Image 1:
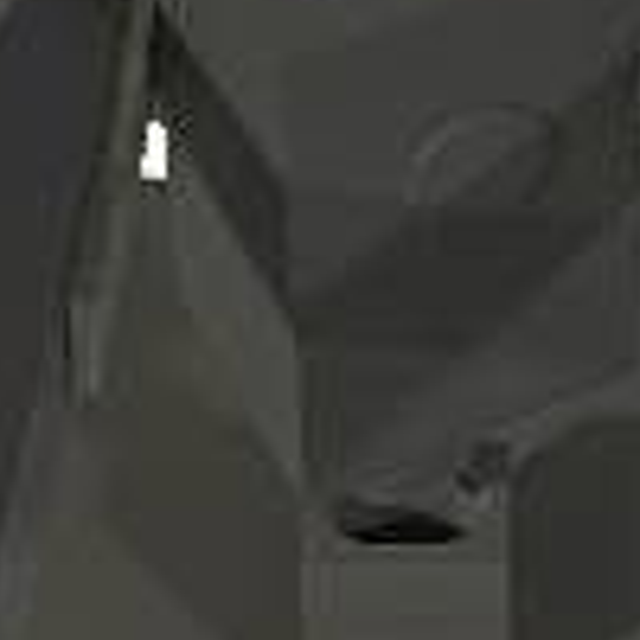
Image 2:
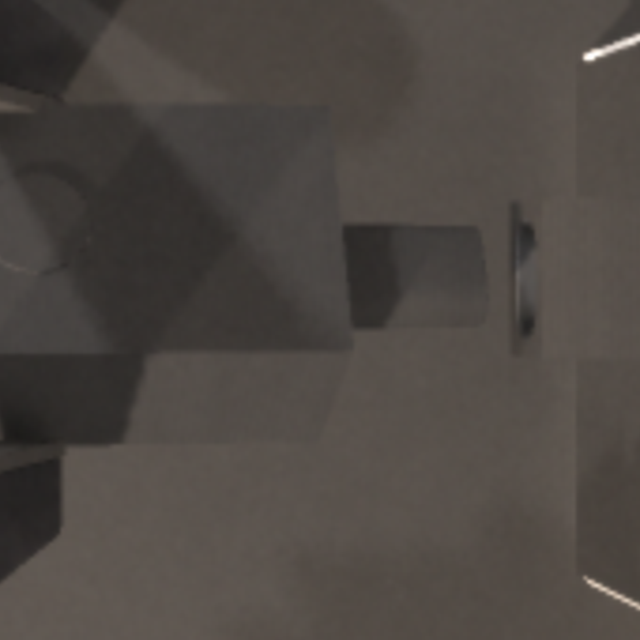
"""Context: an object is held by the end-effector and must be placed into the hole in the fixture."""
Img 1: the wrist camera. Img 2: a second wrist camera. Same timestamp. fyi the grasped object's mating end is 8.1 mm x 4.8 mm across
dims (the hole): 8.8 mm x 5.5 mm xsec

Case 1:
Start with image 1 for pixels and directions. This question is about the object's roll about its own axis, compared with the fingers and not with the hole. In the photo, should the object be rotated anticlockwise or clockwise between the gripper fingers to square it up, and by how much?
It should be rotated 27° clockwise between the fingers.
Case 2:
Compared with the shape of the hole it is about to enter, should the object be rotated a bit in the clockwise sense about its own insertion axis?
Yes
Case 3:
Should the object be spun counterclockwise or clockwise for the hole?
Clockwise
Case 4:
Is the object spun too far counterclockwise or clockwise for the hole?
Counterclockwise
